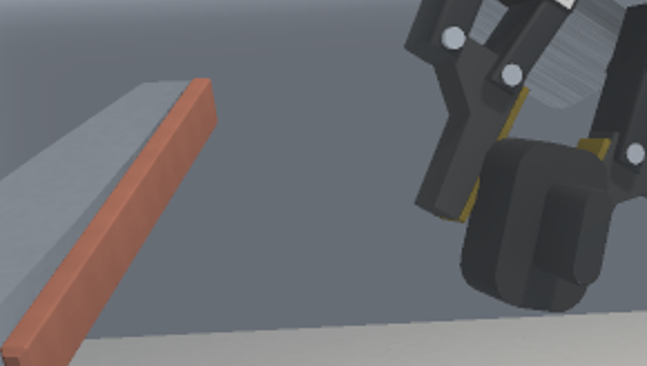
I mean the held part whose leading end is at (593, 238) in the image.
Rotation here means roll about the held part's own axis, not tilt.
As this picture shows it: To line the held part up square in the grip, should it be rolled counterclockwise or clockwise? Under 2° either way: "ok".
Clockwise
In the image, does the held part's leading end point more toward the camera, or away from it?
Toward
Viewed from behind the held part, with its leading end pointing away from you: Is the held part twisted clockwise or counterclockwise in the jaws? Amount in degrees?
Clockwise, 17°
